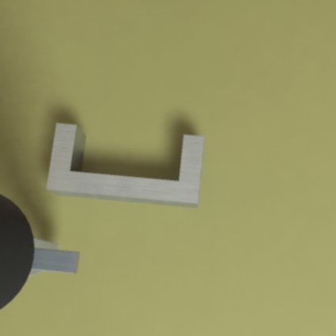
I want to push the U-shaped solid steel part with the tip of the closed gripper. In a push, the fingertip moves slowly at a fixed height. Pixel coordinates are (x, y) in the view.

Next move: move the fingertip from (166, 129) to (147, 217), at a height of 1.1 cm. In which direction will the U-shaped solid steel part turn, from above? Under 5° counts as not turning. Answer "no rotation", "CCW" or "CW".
CW
